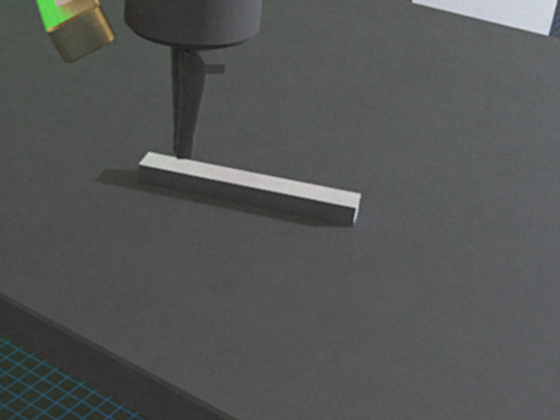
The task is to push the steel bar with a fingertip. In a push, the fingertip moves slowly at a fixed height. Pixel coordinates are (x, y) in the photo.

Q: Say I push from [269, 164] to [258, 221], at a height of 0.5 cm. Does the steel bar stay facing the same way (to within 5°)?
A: No.

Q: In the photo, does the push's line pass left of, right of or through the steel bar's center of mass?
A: Right of it

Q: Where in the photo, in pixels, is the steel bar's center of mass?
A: [247, 188]
